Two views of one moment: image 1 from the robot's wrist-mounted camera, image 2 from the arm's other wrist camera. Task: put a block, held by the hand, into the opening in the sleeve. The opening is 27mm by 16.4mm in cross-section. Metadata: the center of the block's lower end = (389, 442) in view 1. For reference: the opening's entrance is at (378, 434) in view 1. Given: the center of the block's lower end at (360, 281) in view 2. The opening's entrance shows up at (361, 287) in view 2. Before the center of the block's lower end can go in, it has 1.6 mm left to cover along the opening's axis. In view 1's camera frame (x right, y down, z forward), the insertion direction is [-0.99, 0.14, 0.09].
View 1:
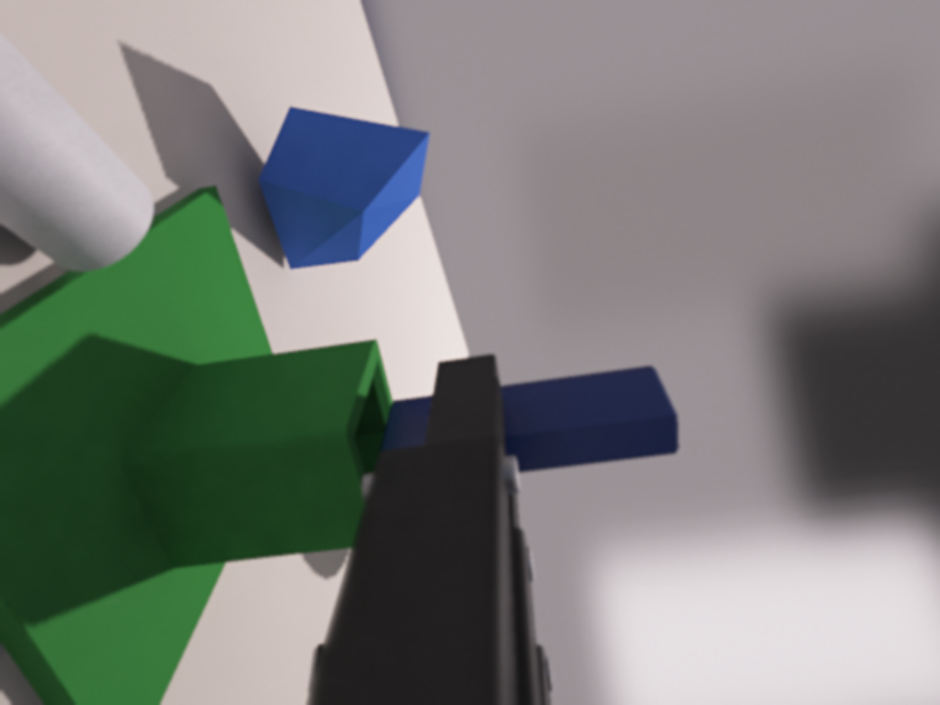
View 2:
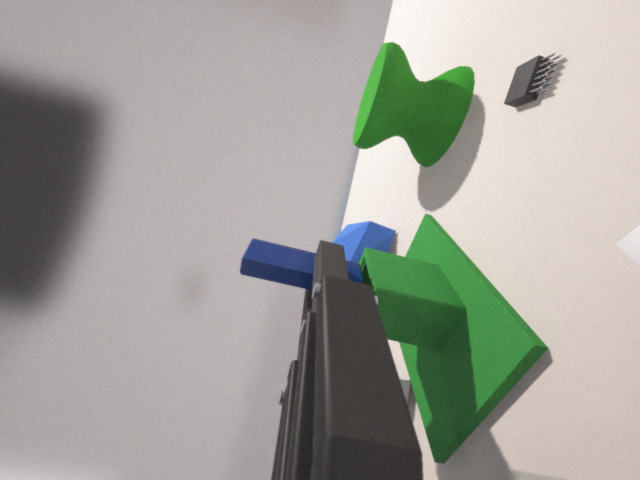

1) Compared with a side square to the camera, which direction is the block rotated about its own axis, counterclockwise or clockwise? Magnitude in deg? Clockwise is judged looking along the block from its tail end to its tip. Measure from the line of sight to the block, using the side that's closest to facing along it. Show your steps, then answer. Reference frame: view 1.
Across its tip, its midline runs from (385, 428) to (392, 456)
Square to the camera, that would run from (387, 425) to (391, 460)
So it's rolled about 34° counterclockwise
Answer: 34° counterclockwise
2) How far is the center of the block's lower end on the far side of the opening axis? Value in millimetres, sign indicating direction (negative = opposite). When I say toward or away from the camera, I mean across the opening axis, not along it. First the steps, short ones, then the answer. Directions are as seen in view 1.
View 1: tip at (389, 442), opening at (378, 434)
View 2: tip at (360, 281), opening at (361, 287)
Let g be the gap along the axis, d the offset away from view 1's camera, and s the offset downward in view 1
s ≈ 2.0 mm
In view 1 it looks 2.0 mm out along the axis: 0.97 g + 0.24 d = 2.0
In view 2 it looks -2.6 mm across the axis (down is positive): -0.92 d - 0.39 s = -2.6
Solving: g = 1.6 mm, d = 2.0 mm
Answer: 2.0
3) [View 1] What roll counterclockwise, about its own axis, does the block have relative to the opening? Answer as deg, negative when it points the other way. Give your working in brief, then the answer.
Across its tip, its midline runs from (385, 428) to (392, 456)
Matched to the opening, that would run from (385, 428) to (392, 456)
So it's rolled about 0°
Answer: 0
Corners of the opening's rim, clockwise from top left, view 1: (378, 369), (394, 430), (378, 507), (358, 439)
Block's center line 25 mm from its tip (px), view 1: (506, 427)
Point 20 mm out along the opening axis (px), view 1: (472, 422)
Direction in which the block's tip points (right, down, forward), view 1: [-0.99, 0.14, 0.09]
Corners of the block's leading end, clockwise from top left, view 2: (360, 265), (364, 286), (359, 298), (356, 277)
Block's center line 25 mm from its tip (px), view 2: (312, 270)
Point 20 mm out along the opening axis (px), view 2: (323, 278)
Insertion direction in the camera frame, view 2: [0.97, 0.24, 0.10]
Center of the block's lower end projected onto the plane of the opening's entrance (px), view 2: (363, 282)
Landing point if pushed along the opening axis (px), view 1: (381, 443)
